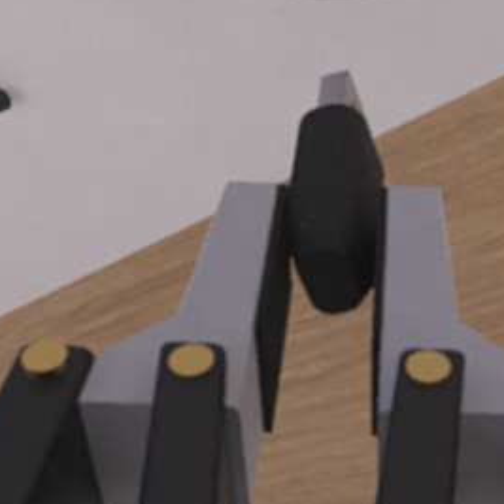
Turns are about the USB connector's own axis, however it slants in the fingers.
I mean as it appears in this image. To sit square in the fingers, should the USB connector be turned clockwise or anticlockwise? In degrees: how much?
clockwise, 17°
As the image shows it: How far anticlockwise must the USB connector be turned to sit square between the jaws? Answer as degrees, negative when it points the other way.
-17
